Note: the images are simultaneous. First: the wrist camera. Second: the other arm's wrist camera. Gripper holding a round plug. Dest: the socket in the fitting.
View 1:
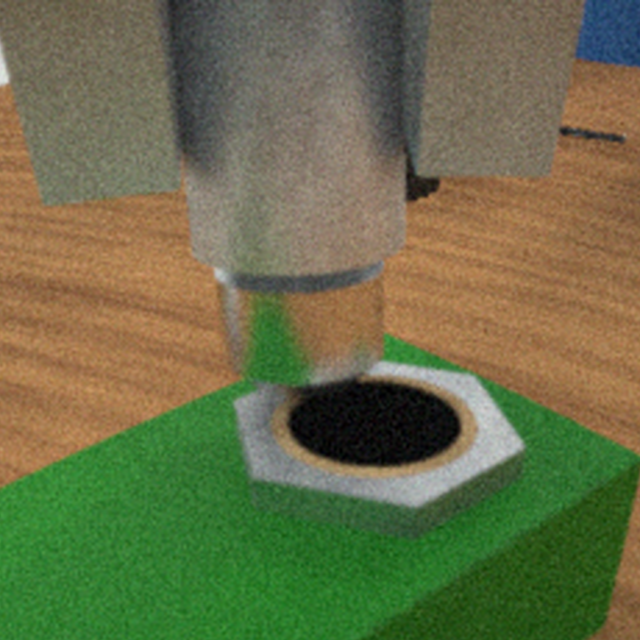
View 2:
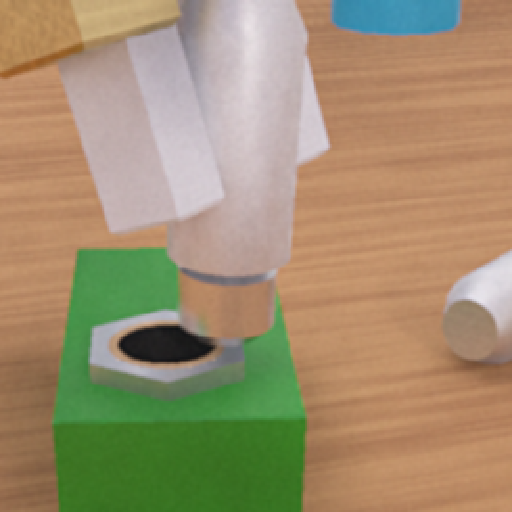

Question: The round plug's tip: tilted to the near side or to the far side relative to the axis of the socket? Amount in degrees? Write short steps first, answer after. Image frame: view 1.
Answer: If it were straight, the round plug would be seen about 63° from end-on
It's seen about 65° from end-on
Its top leans 65 - 63 = 2° to the far side, so its tip points to the near side
Answer: Near side, 2°

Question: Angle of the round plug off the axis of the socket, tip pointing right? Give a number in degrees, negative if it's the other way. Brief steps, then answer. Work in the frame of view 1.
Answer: Tip at [304, 372]
30 mm back along its center line: [289, 79]
If it were straight, that would be at [292, 80]
The difference has a component of 3.6 px left
At about 11.41 px/mm, that's 3.6 / 11.41 = 0.3 mm
Its top leans asin(0.3 / 30) = 1° that way, so its tip points right
Answer: +1

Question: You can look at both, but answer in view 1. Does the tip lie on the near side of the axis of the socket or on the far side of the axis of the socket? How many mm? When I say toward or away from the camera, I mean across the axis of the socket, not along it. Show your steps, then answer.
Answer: View 1: tip at [304, 372], socket at [374, 421]
View 2: tip at [225, 331], socket at [167, 343]
Let g be the gap along the axis, d the offset away from view 1's camera, and s the offset to the right in view 1
s ≈ -6.9 mm
In view 1 it looks 5.0 mm out along the axis: 0.86 g + 0.5 d + 0.02 s = 5.0
In view 2 it looks 1.8 mm out along the axis: 0.91 g - 0.27 d - 0.3 s = 1.8
Solving: g = 1.8 mm, d = 7.1 mm
Answer: Far side, 7.1 mm

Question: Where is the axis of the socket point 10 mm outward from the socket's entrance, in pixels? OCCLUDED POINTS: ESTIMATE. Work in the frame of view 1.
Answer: [375, 327]

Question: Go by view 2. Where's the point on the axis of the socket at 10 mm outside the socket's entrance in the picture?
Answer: [165, 287]

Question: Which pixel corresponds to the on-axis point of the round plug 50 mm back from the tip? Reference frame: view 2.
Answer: [239, 15]

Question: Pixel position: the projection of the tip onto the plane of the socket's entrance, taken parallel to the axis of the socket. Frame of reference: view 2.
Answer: [224, 341]

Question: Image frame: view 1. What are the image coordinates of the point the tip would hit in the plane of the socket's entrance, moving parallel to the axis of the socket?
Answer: [305, 387]
